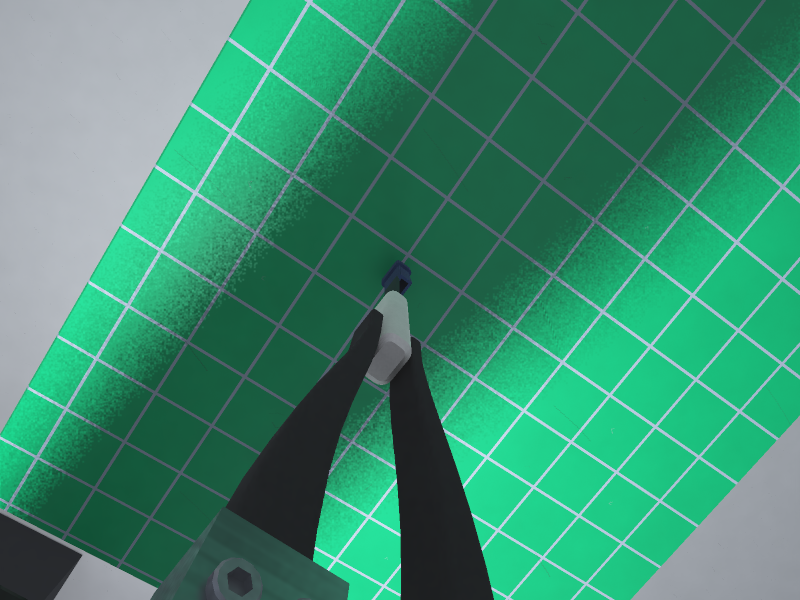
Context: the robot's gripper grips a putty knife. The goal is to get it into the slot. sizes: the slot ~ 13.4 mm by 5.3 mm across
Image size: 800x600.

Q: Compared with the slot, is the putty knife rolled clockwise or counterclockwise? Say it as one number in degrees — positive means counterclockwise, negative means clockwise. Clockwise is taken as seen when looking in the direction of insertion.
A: 0

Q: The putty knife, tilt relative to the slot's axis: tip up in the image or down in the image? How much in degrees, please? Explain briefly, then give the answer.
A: Tip at [392, 282]
50 mm back along its center line: [390, 299]
If it were straight, that would be at [394, 300]
The difference has a component of 0.9 px up in the image
At about 1.99 px/mm, that's 0.9 / 1.99 = 0.5 mm
Its back end leans asin(0.5 / 50) = 1° that way, so its tip points down in the image
Final answer: 1° down

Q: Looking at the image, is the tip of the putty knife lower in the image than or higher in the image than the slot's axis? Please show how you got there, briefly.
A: Tip at [392, 282], slot at [398, 289]
Gap along the axis ≈ 7.3 mm
Pushed straight in, it lands at [392, 280]
Its miss has a component of 8.9 px up in the image
Scale that way ≈ 1.6 px/mm
Offset = 8.9 / 1.6 = 5.6 mm
Final answer: Higher

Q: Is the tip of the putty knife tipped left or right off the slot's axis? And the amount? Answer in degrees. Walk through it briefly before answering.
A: Tip at [392, 282]
50 mm back along its center line: [390, 299]
If it were straight, that would be at [394, 300]
The difference has a component of 3.5 px left
At about 2.03 px/mm, that's 3.5 / 2.03 = 1.7 mm
Its back end leans asin(1.7 / 50) = 2° that way, so its tip points right
Final answer: 2° right
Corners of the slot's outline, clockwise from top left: [401, 278], [408, 283], [395, 300], [388, 295]
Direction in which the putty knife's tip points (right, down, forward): [0.00, -0.20, 0.98]
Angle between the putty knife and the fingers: 4°
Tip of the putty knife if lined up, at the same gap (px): [398, 291]
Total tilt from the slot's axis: 2°
